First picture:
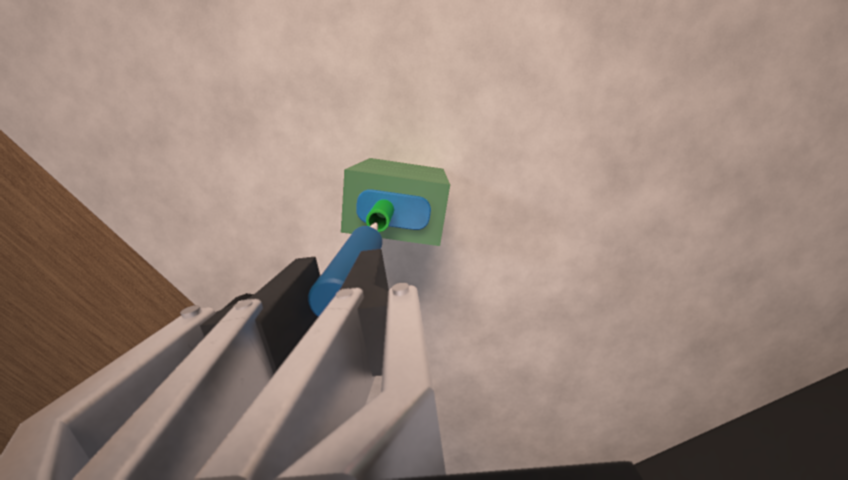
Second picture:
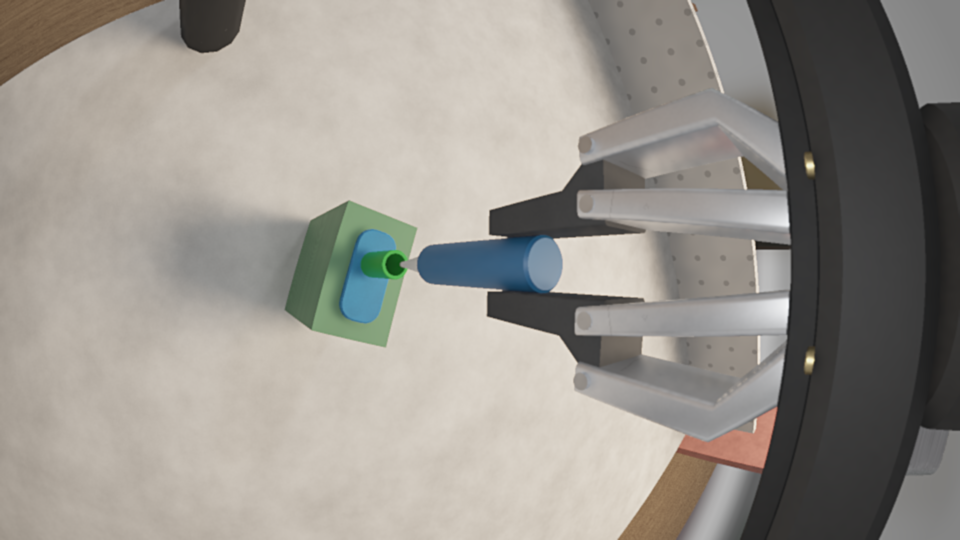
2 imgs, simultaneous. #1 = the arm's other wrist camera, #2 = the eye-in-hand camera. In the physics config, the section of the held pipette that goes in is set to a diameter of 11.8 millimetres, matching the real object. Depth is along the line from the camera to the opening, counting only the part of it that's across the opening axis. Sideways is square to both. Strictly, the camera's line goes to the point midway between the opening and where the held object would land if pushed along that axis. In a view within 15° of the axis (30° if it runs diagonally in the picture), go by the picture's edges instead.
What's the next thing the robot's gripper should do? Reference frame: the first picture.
It's lined up and straight, so guide it straight in.
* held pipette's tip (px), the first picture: x=375, y=224
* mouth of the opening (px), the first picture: x=377, y=221
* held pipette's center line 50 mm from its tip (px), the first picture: x=360, y=252
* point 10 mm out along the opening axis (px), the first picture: x=375, y=225
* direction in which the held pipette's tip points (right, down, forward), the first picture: [0.01, -0.32, 0.95]
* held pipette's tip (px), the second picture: x=402, y=264
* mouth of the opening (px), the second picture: x=395, y=264
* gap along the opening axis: 9 mm
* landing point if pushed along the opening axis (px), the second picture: x=395, y=264
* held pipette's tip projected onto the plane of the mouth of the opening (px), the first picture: x=377, y=221
